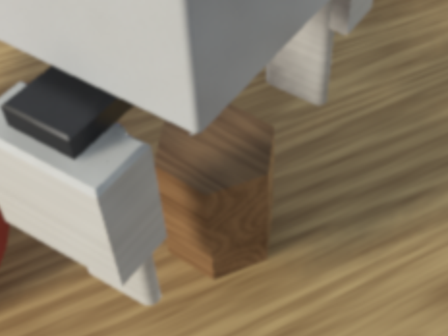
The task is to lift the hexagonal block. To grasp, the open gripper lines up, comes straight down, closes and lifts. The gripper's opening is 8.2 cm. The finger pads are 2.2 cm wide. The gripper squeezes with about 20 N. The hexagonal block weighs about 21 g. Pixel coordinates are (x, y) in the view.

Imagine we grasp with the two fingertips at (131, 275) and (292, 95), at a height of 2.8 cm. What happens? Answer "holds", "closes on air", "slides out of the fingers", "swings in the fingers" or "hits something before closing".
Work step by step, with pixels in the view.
Way in: clear.
The fingers overlap it by 1.3 cm from their tips.
Width at the pads: 3.1 cm
Once gripped, the pads press on it head-on.
Weight: about 21 g
Center of mass: (218, 192), 0.1 cm horizontally from the middle of where it's gripped
The pads can hold that.
Answer: holds
